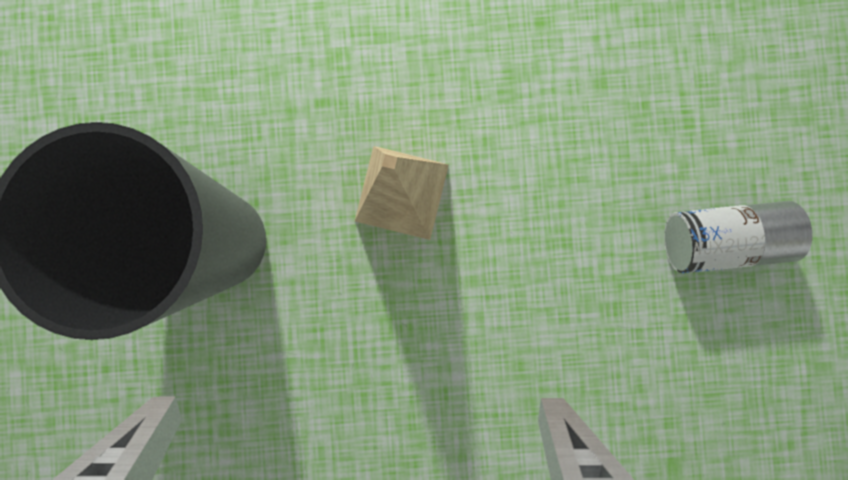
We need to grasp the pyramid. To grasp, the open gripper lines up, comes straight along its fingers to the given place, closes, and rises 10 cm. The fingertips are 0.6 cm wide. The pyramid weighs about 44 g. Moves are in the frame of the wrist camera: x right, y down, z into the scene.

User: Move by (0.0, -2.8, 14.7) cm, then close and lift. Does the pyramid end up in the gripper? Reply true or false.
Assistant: false

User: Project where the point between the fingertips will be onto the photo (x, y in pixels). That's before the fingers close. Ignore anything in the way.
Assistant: (396, 253)

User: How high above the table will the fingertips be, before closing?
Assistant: 4.7 cm
